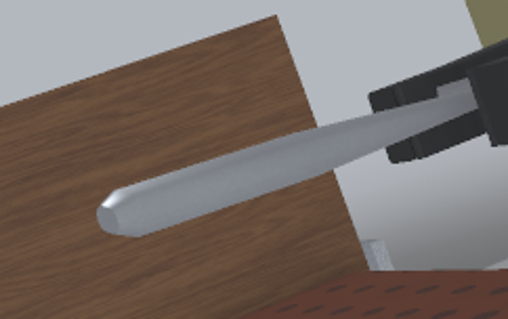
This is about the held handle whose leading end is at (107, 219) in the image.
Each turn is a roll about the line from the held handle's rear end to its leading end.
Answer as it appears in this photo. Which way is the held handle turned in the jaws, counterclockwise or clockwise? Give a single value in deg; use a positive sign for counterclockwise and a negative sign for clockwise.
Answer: -17
